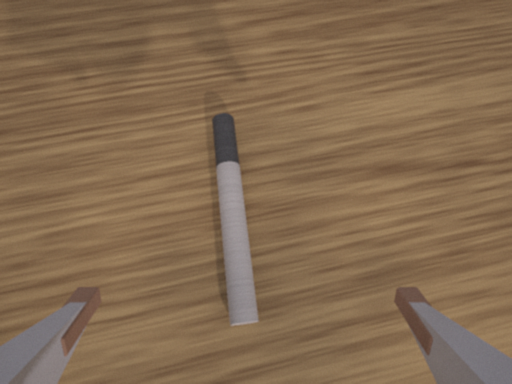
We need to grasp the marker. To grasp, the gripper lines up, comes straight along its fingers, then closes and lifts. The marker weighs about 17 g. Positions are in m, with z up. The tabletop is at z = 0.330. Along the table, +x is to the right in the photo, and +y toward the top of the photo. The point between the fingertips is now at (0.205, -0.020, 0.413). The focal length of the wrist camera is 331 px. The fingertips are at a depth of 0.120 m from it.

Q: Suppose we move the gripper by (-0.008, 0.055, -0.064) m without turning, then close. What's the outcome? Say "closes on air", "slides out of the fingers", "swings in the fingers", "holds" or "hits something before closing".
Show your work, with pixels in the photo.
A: Open fingertips: (148, 214) and (322, 215)
Their height above the table: 0.018 m
Way in: clear.
Between the pads: nothing. They close 0.002 m to the side of it.
Answer: closes on air
